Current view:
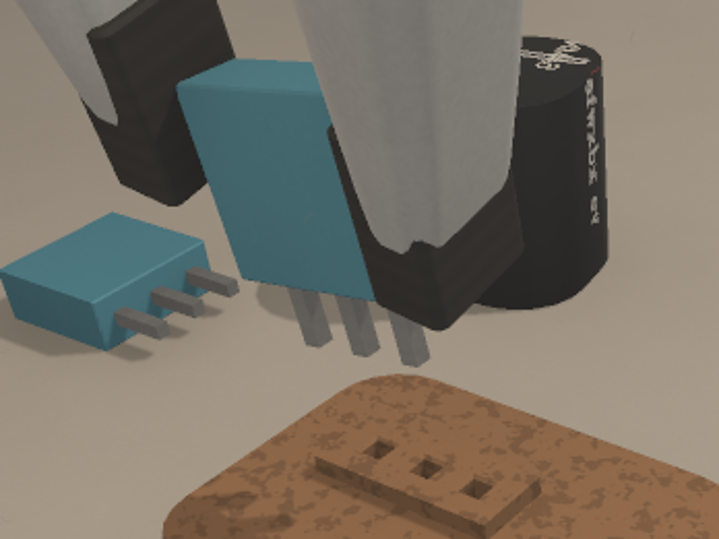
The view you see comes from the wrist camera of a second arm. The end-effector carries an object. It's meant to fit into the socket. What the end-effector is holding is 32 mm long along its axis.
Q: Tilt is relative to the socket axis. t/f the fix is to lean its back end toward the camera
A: true
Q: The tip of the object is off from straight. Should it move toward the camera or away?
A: away
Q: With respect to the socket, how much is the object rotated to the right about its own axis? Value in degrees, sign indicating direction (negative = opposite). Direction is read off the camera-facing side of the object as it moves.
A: 0
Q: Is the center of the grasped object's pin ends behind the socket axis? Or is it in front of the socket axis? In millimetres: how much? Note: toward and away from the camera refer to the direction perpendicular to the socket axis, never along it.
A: behind, 2.4 mm
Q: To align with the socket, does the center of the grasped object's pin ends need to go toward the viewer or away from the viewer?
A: toward
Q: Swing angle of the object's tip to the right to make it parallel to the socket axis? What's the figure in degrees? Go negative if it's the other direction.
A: -6
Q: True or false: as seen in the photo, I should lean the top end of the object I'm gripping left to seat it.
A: False
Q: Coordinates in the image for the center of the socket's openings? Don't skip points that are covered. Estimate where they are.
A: [425, 466]
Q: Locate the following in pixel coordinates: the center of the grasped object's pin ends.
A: [366, 351]
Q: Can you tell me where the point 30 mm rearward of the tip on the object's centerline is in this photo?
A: [290, 96]
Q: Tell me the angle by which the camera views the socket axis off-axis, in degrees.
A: 55 deg
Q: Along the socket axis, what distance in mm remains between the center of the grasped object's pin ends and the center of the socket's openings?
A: 16.0 mm
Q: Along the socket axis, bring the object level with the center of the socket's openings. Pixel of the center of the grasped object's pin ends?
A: [386, 461]
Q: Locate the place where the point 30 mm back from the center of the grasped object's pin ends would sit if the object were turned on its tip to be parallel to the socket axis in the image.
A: [322, 100]
